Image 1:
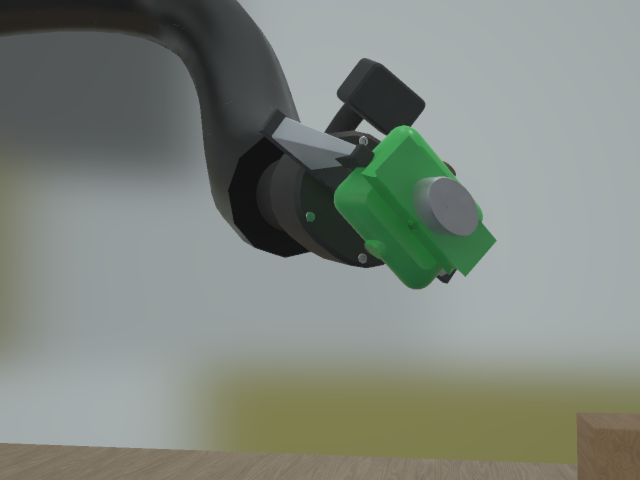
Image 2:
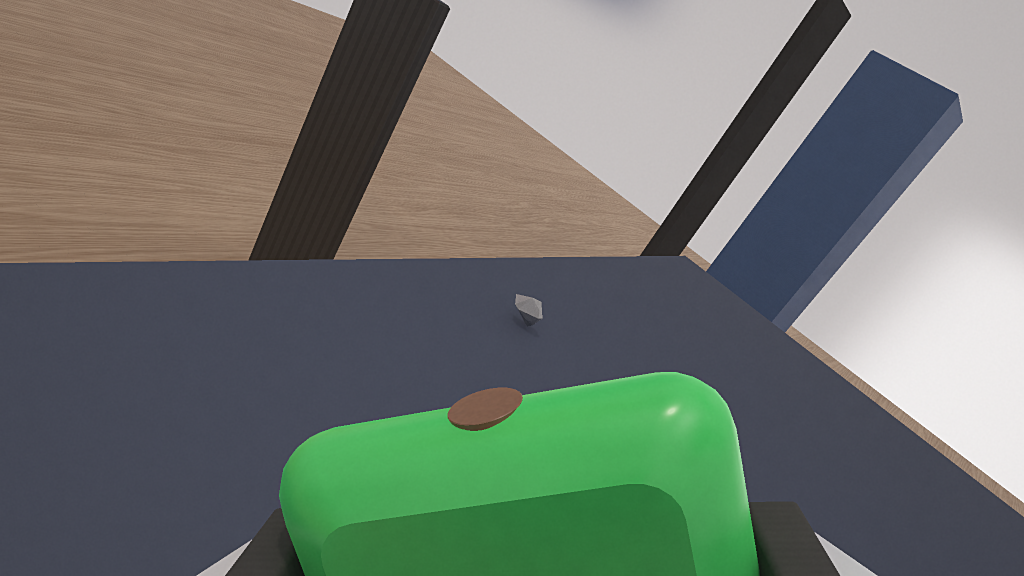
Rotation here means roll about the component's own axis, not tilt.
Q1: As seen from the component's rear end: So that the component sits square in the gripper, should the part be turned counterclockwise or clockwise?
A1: Clockwise
